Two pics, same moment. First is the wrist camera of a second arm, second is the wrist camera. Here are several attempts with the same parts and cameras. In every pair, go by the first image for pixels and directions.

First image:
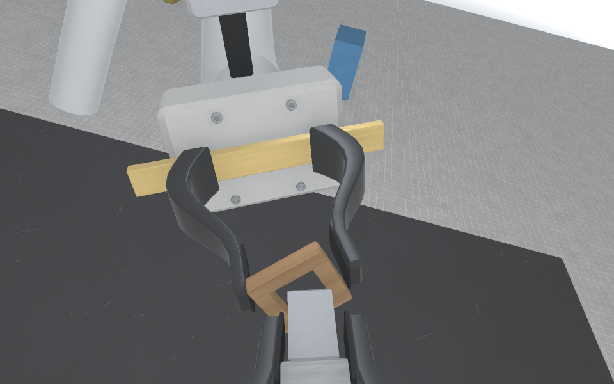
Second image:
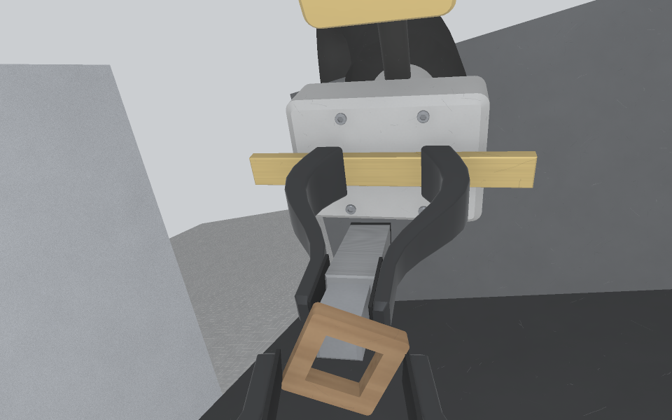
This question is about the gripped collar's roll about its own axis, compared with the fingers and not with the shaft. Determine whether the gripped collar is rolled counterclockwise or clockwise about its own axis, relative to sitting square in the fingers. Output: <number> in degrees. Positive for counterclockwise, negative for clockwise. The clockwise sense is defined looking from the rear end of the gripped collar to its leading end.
-22
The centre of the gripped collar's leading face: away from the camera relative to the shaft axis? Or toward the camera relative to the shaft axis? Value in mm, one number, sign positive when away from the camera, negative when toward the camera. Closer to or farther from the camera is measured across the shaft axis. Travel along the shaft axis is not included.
1.4
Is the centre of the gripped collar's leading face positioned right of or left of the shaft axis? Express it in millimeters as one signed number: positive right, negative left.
-2.1
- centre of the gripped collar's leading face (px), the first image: (302, 295)
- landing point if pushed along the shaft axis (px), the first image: (302, 303)
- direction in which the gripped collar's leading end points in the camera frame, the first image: [0.22, 0.53, -0.82]
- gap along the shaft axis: 2.7 mm

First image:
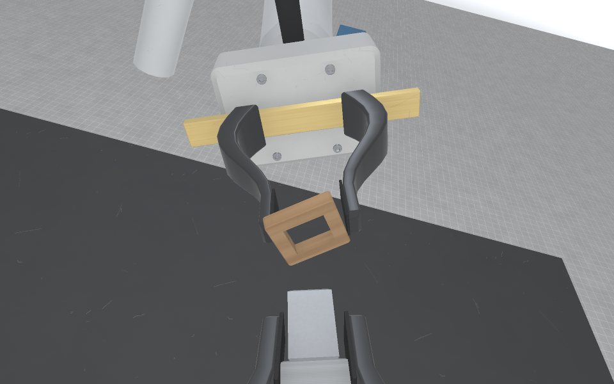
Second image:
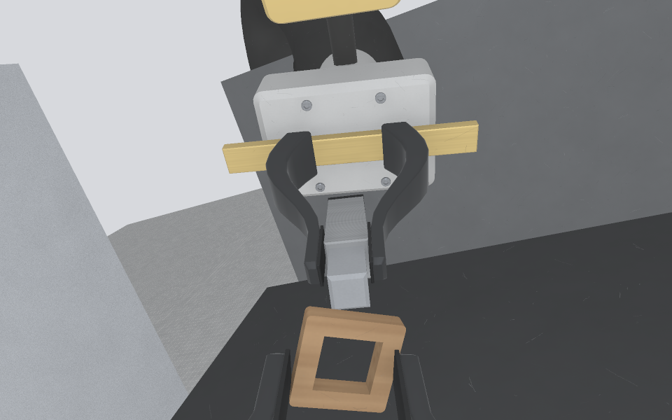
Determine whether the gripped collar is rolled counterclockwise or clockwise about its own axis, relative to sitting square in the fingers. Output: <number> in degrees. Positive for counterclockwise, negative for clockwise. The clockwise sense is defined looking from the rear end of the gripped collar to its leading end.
-12
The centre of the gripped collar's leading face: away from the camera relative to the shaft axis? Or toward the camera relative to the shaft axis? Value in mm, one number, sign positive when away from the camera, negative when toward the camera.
1.1
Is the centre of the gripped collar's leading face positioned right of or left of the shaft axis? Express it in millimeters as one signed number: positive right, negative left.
1.5
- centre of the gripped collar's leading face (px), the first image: (309, 235)
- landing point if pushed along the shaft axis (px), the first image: (314, 302)
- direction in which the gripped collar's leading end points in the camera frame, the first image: [0.23, 0.66, -0.71]
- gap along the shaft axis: 26.7 mm
